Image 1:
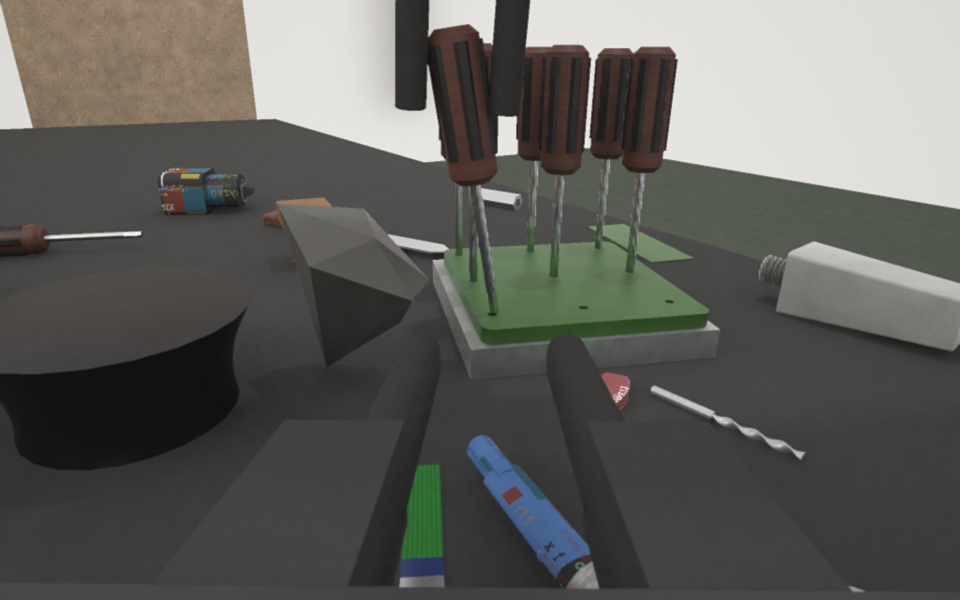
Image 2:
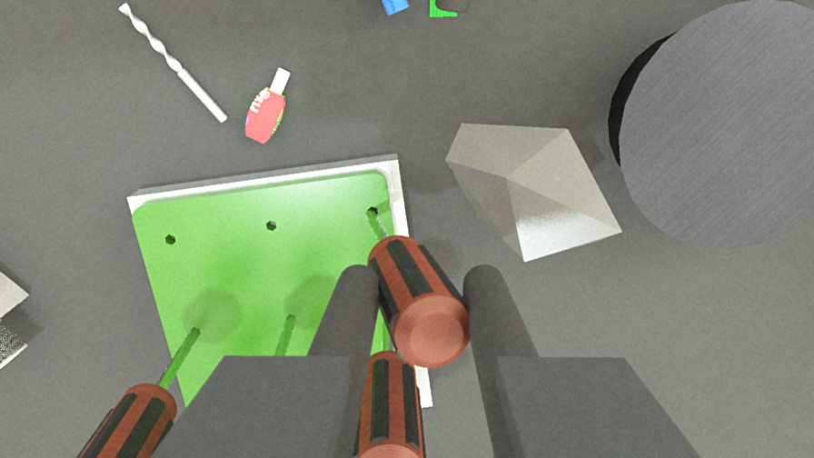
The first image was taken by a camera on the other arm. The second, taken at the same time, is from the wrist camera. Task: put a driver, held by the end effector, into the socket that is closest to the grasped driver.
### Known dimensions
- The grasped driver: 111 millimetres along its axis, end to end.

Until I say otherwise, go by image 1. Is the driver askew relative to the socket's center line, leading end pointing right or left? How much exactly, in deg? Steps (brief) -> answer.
Leading end at [494, 312]
50 mm back along its center line: [477, 197]
If it were straight, that would be at [497, 194]
The difference has a component of 20.1 px left
At about 2.56 px/mm, that's 20.1 / 2.56 = 7.9 mm
Its tail end leans asin(7.9 / 50) = 9° that way, so its leading end points right
Final answer: Right, 9°
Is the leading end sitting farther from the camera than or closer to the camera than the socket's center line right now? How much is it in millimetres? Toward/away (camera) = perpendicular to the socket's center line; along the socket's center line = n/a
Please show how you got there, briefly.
Image 1: leading end at [494, 312], socket at [492, 314]
Image 2: leading end at [370, 214], socket at [372, 211]
Let g be the gap along the axis, d the offset away from image 1's camera, and s the offset to the right in image 1
s ≈ 0.9 mm
In image 1 it looks 0.8 mm out along the axis: 0.92 g + 0.4 d = 0.8
In image 2 it looks 1.2 mm out along the axis: 0.29 g + 0.96 d - 0.02 s = 1.2
Solving: g = 0.4 mm, d = 1.2 mm
Final answer: Farther, 1.2 mm
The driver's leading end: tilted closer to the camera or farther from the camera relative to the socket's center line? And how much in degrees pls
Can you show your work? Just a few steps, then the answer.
If it were straight, the driver would be seen about 67° from end-on
It's seen about 65° from end-on
Its tail end leans 67 - 65 = 2° closer to the camera, so its leading end points farther from the camera
Final answer: Farther, 2°
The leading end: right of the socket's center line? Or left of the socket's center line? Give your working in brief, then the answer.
Leading end at [494, 312], socket at [492, 314]
Gap along the axis ≈ 0.4 mm
Pushed straight in, it lands at [494, 313]
Its miss has a component of 2.0 px right
Scale that way ≈ 2.37 px/mm
Offset = 2.0 / 2.37 = 0.8 mm
Final answer: Right
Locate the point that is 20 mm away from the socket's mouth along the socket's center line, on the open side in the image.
[493, 269]
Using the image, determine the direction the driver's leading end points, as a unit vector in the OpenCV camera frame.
[0.14, 0.90, 0.41]
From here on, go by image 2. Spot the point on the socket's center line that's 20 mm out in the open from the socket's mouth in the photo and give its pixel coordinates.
[371, 227]
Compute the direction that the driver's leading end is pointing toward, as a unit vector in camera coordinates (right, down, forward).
[-0.19, -0.28, 0.94]
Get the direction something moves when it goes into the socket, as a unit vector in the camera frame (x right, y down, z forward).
[-0.03, -0.31, 0.95]
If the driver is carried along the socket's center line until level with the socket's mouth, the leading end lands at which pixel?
[370, 214]
